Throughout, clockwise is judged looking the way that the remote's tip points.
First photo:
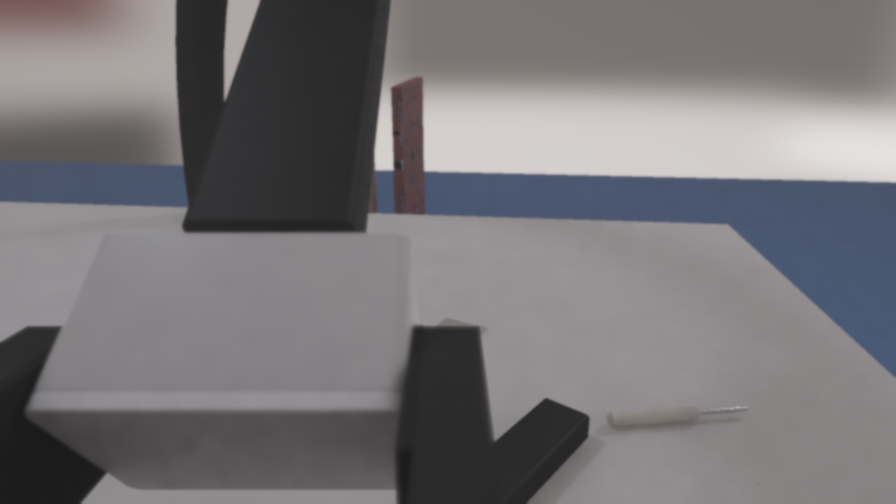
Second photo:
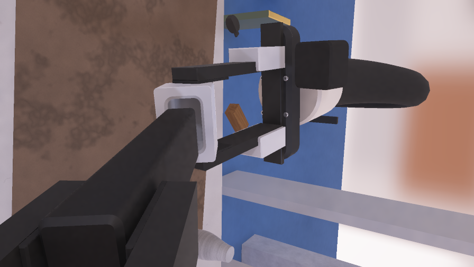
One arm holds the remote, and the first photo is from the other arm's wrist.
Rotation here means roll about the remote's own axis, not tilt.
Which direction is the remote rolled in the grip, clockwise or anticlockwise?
Anticlockwise

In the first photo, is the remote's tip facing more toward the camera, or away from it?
Toward
